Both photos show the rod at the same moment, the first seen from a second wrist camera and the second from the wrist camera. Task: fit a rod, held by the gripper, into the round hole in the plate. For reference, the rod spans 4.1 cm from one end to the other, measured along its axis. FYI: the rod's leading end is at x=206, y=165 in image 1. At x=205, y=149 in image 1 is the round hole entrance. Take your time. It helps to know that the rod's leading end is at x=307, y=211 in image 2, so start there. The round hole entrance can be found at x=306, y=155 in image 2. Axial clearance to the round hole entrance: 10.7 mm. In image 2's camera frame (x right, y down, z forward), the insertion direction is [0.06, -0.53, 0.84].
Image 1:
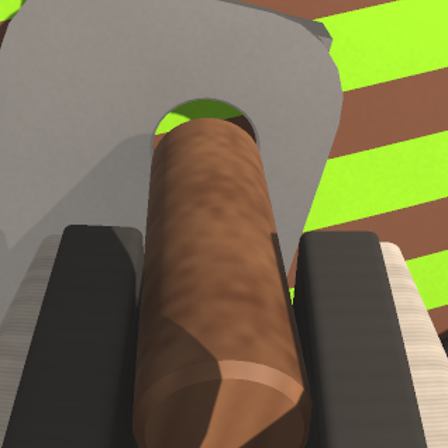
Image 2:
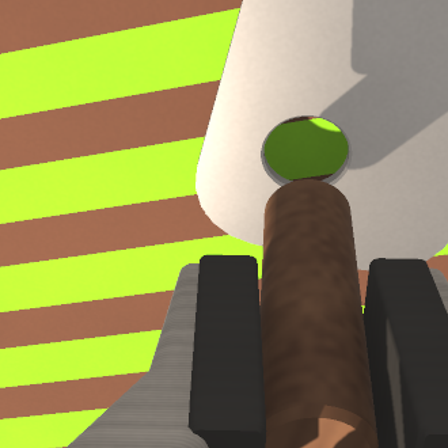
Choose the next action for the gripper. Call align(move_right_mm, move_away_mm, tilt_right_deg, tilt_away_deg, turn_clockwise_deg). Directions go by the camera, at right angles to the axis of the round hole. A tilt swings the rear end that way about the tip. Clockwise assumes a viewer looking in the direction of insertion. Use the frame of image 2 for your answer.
align(0.2, -3.0, 0, 0, 0)
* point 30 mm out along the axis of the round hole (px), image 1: x=214, y=287
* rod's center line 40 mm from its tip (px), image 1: x=224, y=425
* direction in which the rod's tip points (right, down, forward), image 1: [-0.04, -0.34, 0.94]
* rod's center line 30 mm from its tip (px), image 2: x=313, y=369
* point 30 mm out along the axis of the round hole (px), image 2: x=311, y=285
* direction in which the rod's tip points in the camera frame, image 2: [0.06, -0.53, 0.84]
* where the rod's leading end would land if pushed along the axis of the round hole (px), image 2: x=305, y=171
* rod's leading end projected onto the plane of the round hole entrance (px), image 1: x=204, y=127

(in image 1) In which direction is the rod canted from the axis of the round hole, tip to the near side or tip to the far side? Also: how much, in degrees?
0.0 degrees
